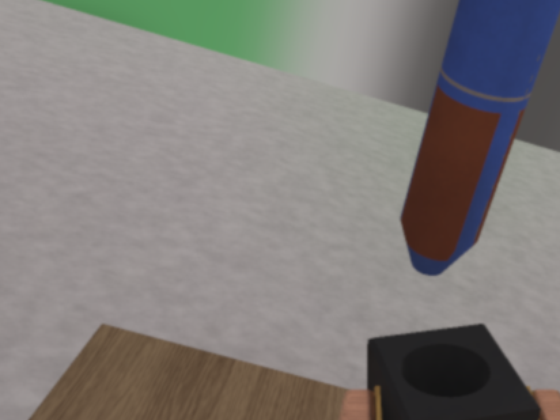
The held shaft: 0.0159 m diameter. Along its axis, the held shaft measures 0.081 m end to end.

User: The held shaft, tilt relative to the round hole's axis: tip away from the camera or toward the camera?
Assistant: away

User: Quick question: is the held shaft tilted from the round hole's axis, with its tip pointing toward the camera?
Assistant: no

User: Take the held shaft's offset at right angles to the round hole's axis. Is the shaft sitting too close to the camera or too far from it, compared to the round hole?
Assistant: Too far

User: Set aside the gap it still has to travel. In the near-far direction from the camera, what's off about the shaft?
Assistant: It's too far from the camera.

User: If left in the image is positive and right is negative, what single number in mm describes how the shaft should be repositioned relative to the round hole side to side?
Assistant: -5 mm

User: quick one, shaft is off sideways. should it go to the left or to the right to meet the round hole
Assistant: to the right

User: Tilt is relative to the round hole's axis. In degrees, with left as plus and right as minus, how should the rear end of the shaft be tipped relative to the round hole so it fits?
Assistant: +12°

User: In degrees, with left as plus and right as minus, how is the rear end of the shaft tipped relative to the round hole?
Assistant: -12°
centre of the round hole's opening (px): (445, 369)
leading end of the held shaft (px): (427, 265)
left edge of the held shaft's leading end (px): (411, 262)
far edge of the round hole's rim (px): (446, 344)
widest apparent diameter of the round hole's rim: 90 px
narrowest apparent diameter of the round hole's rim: 53 px
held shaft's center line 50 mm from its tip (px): (506, 14)
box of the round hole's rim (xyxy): [400, 344, 490, 397]
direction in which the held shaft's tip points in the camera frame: [-0.19, 0.72, 0.67]
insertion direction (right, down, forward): [0.00, 0.81, 0.59]
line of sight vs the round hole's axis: 54°
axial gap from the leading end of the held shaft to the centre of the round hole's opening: 21 mm
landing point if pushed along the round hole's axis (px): (422, 351)
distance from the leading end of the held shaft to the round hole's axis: 8 mm
